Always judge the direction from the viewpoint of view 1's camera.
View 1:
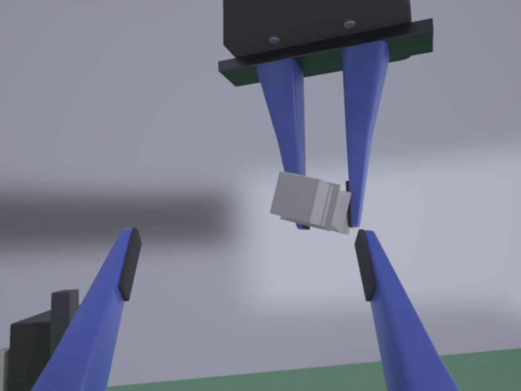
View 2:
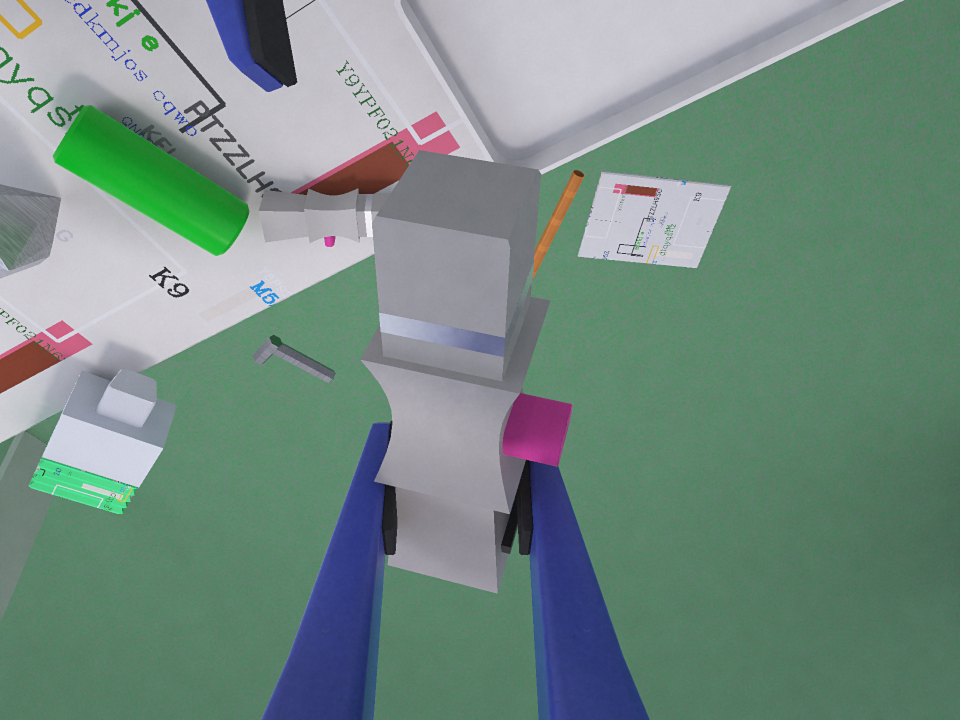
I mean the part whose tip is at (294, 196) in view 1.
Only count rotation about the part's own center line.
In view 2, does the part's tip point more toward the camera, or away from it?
toward
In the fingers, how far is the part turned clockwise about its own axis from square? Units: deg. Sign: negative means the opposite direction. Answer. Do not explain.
16
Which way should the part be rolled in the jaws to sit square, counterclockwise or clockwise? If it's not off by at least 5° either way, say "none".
counterclockwise
